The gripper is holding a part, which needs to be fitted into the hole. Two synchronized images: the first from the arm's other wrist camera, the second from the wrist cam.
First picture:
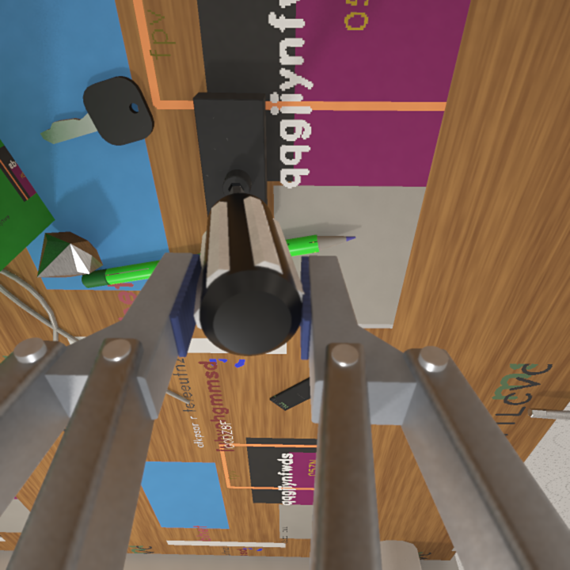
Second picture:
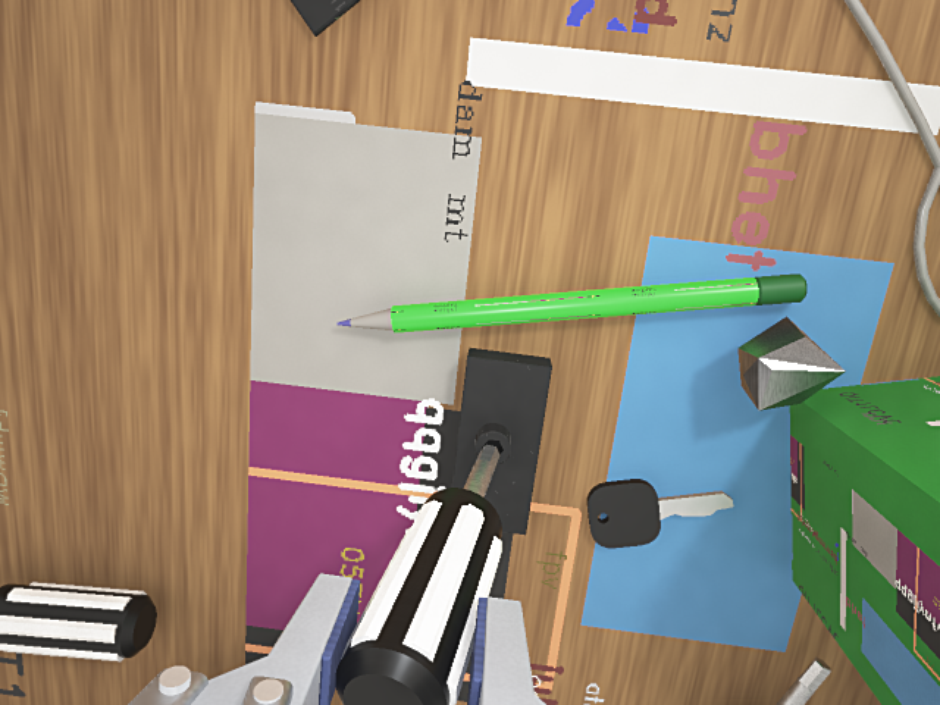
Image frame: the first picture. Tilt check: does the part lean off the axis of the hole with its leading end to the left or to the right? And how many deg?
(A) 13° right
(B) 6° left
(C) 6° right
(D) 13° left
B
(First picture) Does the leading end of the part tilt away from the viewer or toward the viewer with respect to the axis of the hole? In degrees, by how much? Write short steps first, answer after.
Leading end at (236, 192)
50 mm back along its center line: (242, 239)
If it were straight, that would be at (217, 257)
The difference has a component of 23.2 px toward the viewer
At about 2.69 px/mm, that's 23.2 / 2.69 = 8.6 mm
Its rear end leans asin(8.6 / 50) = 10° that way, so its leading end points away from the viewer
Answer: 10° away
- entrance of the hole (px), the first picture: (236, 189)
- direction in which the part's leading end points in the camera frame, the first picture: [-0.14, -0.50, 0.86]
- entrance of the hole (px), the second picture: (492, 448)
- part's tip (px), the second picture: (490, 452)
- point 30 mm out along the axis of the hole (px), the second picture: (490, 492)
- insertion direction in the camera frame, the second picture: [0.06, -0.25, 0.97]
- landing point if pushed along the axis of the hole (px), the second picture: (490, 448)
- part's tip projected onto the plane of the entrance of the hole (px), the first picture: (237, 189)
